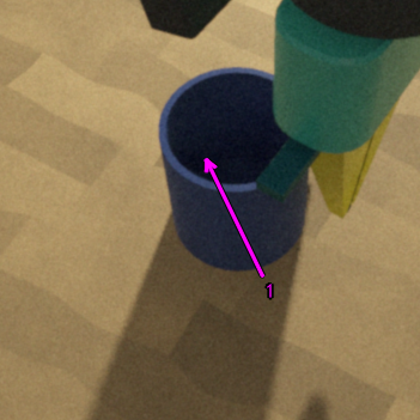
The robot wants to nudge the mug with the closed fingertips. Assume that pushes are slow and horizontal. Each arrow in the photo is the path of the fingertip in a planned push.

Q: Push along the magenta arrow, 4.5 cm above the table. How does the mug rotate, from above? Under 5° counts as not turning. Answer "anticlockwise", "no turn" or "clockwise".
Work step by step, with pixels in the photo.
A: The push goes from [262, 275] to [206, 160].
In the photo, it goes mostly up.
The center of mass is at [245, 170]. Projected to the push's height, it's at [245, 158].
The push's line passes left of the center of mass.
Pushing up, left of the center of mass, turns it clockwise.
Answer: clockwise
